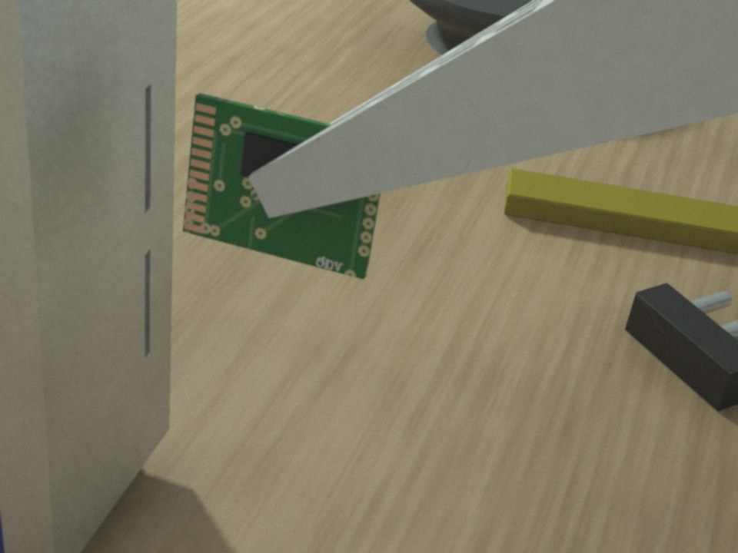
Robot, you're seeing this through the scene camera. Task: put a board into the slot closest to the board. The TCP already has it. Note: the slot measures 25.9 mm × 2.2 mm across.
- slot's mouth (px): (147,150)
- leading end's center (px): (190,163)
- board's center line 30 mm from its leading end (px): (353,204)
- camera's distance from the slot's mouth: 21.9 cm
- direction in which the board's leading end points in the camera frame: [-0.95, -0.25, 0.20]
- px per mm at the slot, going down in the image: 5.5
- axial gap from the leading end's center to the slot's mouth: 1.09 cm
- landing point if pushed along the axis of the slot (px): (133,147)
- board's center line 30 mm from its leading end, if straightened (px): (352,208)
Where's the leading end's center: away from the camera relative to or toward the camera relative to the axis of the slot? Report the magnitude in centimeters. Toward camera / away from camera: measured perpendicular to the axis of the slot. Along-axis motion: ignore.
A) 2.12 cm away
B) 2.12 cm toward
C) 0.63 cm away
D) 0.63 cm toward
D
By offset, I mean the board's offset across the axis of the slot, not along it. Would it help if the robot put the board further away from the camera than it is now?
Yes
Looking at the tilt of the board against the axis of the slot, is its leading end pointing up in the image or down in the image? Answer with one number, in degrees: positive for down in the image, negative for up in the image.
1
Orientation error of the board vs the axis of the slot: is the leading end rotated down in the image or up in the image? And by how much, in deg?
down, 1°
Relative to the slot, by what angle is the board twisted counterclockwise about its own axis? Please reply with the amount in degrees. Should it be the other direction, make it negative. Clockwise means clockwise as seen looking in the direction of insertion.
-11
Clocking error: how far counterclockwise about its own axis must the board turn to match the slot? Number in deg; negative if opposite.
11
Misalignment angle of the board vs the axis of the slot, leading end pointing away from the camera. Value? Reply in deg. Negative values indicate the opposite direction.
0
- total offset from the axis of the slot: 0.63 cm
